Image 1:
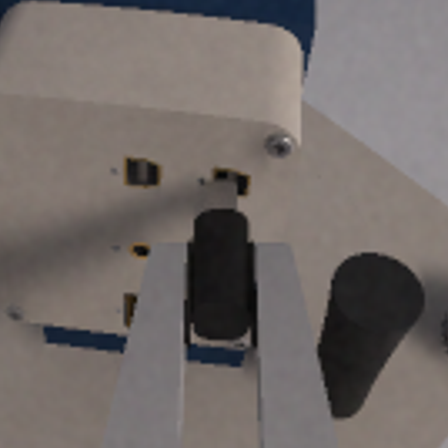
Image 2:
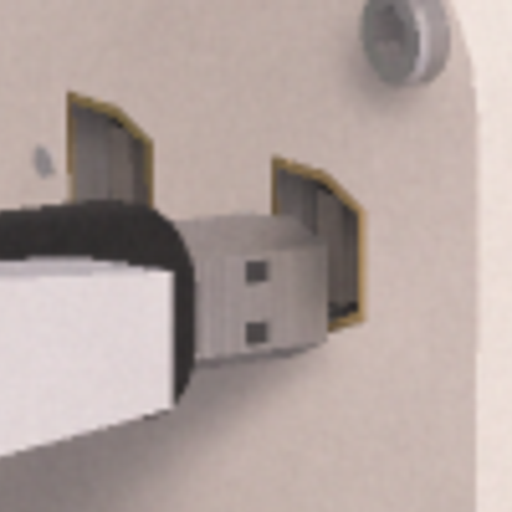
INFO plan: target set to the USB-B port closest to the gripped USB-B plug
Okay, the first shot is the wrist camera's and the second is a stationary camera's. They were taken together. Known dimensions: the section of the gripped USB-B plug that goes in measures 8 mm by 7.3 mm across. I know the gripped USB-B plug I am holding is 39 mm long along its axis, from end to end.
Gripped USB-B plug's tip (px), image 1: (221, 192)
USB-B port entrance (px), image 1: (230, 183)
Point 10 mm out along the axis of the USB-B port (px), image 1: (227, 216)
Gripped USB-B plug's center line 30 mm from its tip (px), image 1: (220, 289)
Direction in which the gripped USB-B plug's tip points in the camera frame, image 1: [0.00, -0.73, 0.68]
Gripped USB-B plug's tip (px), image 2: (289, 286)
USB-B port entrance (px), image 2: (318, 250)
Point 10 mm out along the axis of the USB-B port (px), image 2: (178, 281)
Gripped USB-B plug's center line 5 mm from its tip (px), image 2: (224, 295)
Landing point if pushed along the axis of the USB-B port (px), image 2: (298, 284)
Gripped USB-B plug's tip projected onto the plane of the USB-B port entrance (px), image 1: (221, 190)
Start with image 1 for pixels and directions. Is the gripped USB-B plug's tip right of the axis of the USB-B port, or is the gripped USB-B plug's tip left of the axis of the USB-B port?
Left
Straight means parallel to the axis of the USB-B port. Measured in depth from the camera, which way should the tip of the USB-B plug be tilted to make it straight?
Toward the camera
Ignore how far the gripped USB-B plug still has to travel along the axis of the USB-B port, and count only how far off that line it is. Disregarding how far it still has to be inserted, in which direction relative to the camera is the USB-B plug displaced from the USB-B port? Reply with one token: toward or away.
away
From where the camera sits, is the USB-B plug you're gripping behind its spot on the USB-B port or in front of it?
Behind
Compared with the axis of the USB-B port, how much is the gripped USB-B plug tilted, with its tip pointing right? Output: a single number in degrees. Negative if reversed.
-4
